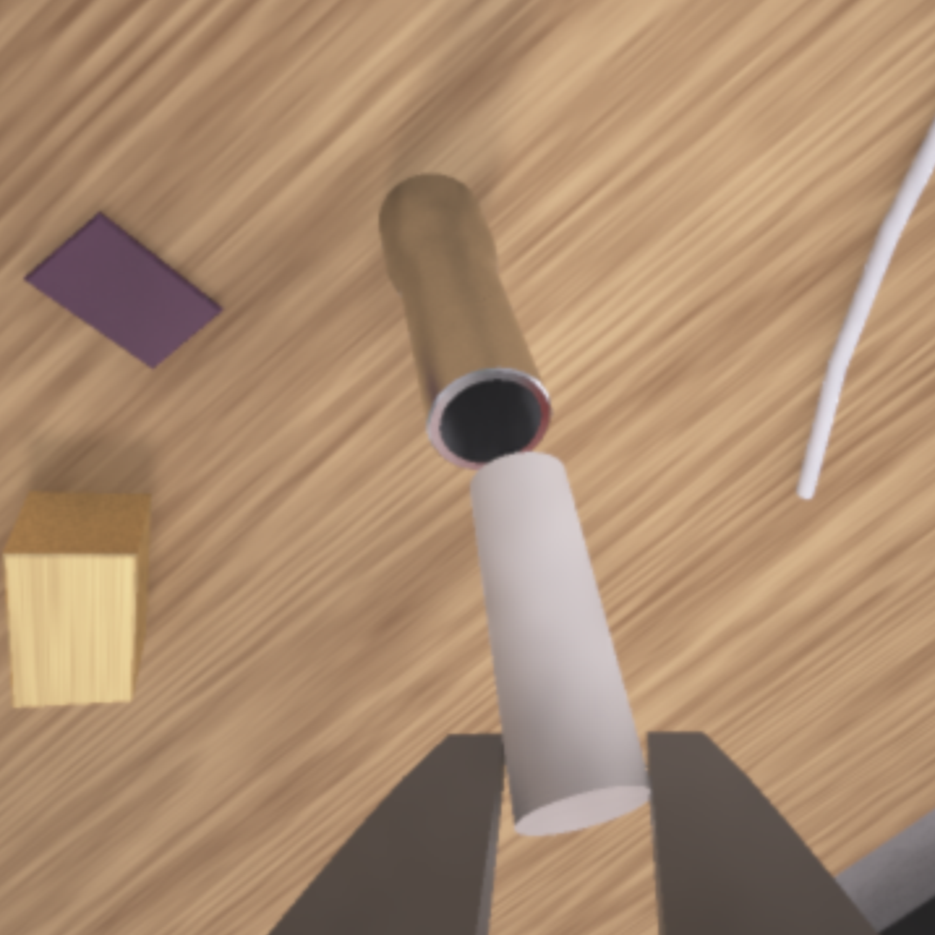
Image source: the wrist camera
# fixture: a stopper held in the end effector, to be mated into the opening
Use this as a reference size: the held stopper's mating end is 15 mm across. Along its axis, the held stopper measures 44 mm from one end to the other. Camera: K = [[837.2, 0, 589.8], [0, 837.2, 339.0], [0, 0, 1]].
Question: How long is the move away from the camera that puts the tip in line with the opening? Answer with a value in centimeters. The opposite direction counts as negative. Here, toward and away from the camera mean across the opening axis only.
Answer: -0.4

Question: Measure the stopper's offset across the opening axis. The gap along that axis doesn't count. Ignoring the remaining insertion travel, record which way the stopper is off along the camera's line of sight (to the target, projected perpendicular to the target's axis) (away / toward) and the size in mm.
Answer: Away, 4 mm

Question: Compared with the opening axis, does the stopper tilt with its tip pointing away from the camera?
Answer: No

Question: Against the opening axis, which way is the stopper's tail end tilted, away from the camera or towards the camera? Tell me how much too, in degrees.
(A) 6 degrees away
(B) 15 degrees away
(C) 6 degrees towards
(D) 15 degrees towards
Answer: B

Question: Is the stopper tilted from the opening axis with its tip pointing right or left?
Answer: Right

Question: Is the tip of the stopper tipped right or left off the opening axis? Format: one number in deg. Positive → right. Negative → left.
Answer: 5
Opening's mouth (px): (491, 422)
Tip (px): (517, 480)
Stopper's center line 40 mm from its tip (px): (576, 770)
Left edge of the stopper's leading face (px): (470, 492)
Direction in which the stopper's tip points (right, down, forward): [-0.22, -0.73, 0.65]
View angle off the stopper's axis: 58 degrees
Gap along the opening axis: 1.0 cm
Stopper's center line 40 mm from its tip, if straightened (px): (593, 721)
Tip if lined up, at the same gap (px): (503, 464)
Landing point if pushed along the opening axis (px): (504, 439)
